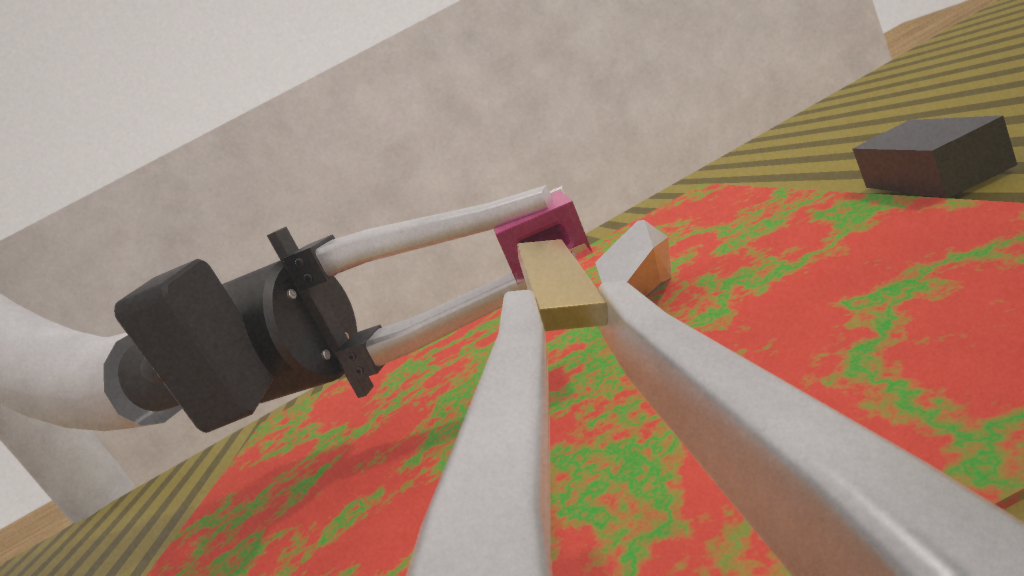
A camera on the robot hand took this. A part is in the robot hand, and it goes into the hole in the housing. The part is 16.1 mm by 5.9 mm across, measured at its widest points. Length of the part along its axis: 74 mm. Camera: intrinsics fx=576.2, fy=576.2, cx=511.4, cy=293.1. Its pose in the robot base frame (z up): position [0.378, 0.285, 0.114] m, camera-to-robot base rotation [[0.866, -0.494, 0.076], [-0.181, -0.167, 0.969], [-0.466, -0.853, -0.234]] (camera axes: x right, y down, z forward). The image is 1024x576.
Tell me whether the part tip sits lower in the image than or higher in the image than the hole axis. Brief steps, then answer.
Tip at [540, 249], hole at [544, 243]
Gap along the axis ≈ 29.2 mm
Pushed straight in, it lands at [532, 234]
Its miss has a component of 9.7 px toward the top of the picture
Scale that way ≈ 2.43 px/mm
Offset = 9.7 / 2.43 = 4.0 mm
=> Higher

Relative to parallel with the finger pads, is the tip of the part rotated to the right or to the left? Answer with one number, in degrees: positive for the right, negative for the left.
-1

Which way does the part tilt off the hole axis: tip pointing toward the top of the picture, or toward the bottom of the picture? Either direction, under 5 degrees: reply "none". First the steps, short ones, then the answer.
Tip at [540, 249]
50 mm back along its center line: [559, 288]
If it were straight, that would be at [559, 287]
The difference has a component of 1.3 px toward the bottom of the picture
At about 3.53 px/mm, that's 1.3 / 3.53 = 0.4 mm
Its rear end leans asin(0.4 / 50) = 0° that way
=> none

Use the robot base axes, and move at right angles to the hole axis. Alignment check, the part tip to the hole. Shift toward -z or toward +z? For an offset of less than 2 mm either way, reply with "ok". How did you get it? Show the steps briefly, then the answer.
Move to the right ≈ 4.9 mm, along [0.88, -0.12, -0.46]
Move toward the bottom of the picture ≈ 4.0 mm, along [-0.45, 0.11, -0.88]
z: 4.9 × -0.46 + 4.0 × -0.88 = -5.8 mm
=> -z

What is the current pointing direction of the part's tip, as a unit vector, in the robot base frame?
[0.16, 0.99, 0.05]

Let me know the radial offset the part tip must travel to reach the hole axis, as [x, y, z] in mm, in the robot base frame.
[2.5, -0.2, -5.8]

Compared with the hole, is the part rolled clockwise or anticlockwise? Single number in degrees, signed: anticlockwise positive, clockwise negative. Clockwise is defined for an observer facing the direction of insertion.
-18

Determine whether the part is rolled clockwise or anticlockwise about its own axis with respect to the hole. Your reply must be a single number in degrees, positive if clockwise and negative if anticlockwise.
18
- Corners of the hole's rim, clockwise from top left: [516, 242], [563, 222], [572, 245], [526, 264]
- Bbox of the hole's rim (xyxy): [516, 222, 572, 264]
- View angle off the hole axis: 13 degrees
